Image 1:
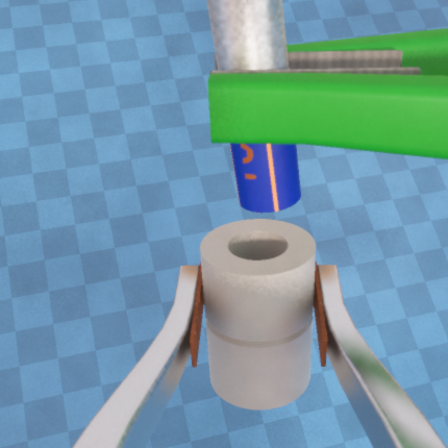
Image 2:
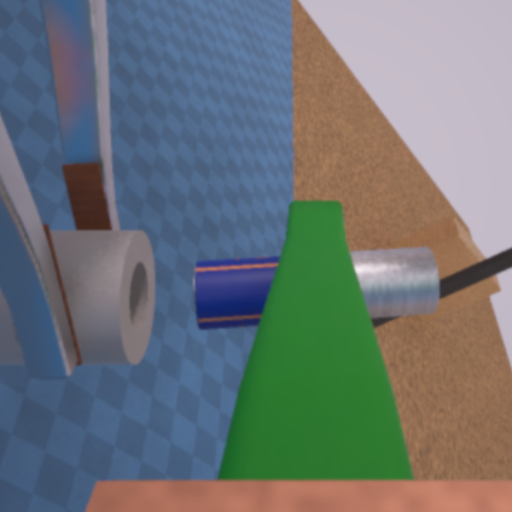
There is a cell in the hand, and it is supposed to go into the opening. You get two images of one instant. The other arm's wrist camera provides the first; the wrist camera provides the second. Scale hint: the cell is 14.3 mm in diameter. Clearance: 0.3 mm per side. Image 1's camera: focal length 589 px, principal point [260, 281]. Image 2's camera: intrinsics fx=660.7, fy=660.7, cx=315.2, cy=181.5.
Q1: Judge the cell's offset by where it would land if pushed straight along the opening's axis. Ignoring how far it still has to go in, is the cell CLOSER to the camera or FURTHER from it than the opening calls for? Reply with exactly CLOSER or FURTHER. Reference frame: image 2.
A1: CLOSER
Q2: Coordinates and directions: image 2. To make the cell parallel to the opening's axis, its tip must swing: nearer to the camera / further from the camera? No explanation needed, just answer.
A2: further
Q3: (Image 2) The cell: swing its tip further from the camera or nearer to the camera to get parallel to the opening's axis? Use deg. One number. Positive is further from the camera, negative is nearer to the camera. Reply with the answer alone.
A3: 5
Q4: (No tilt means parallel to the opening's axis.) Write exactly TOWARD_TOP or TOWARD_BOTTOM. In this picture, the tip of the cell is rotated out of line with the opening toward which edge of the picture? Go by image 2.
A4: TOWARD_BOTTOM
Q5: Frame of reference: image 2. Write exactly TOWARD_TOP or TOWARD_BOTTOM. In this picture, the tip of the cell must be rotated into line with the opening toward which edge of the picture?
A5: TOWARD_TOP
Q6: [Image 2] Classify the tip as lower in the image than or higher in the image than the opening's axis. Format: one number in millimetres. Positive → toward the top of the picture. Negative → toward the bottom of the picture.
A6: 0.2
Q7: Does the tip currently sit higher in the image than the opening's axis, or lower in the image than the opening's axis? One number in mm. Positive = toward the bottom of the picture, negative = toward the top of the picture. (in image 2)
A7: -0.2
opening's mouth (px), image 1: [257, 244]
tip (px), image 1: [270, 199]
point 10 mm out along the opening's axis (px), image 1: [257, 207]
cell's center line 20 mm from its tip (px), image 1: [259, 113]
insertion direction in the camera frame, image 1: [0.01, 0.84, 0.54]
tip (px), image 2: [197, 295]
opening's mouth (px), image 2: [139, 296]
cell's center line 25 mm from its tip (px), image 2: [316, 287]
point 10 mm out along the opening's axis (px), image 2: [185, 296]
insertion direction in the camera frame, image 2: [-1.00, 0.00, 0.00]
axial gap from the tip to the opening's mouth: 13.1 mm
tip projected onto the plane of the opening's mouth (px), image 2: [134, 295]
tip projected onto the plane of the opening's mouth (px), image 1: [270, 249]
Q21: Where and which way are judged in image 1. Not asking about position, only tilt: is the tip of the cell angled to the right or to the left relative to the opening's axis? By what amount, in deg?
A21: 7° right
